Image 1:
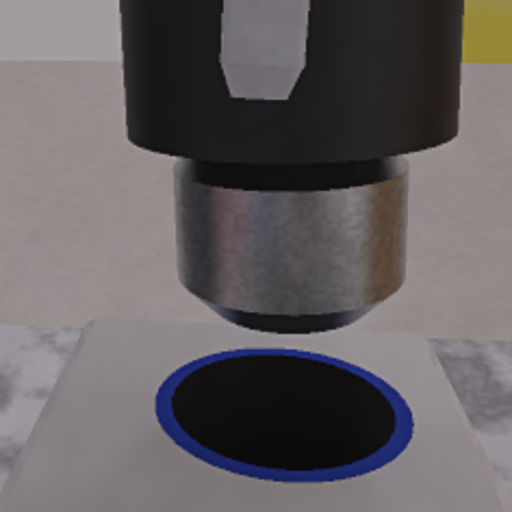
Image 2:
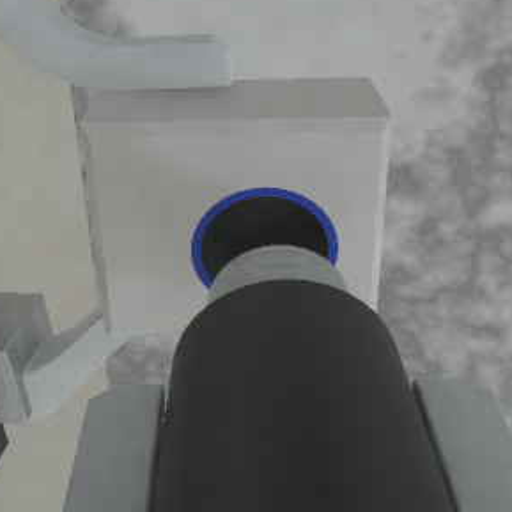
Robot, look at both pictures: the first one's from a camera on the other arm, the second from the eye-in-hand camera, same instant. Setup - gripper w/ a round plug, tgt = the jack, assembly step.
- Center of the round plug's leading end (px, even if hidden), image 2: [277, 294]
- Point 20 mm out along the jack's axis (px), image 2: [274, 361]
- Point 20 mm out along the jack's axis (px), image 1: [294, 164]
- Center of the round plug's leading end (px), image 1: [289, 300]
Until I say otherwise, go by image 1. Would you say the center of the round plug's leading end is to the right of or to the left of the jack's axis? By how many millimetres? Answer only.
Right, 0.2 mm
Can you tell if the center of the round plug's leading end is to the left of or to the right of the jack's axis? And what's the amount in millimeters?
Right, 0.2 mm
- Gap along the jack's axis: 8.6 mm
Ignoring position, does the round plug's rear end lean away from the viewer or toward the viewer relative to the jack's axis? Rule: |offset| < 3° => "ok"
ok
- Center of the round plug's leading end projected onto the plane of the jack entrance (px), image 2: [273, 252]
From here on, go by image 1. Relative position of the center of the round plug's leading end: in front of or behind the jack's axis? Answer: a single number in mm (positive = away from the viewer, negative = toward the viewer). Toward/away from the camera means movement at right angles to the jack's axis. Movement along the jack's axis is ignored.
+1.2
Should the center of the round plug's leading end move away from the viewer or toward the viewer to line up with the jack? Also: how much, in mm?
Toward, 1.2 mm
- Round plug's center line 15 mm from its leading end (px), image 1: [288, 114]
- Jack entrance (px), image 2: [264, 251]
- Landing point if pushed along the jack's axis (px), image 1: [284, 397]
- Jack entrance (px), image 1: [281, 405]
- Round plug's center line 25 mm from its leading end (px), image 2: [294, 467]
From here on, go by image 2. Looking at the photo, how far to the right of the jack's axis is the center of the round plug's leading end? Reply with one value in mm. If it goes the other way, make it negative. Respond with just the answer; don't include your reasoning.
+1.2
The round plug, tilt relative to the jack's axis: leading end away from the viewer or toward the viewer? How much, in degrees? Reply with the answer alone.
Away, 3°
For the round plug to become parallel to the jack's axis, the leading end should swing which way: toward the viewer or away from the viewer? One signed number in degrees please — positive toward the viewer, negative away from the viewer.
+3
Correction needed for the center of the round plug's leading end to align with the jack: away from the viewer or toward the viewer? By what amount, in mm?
Toward, 0.4 mm
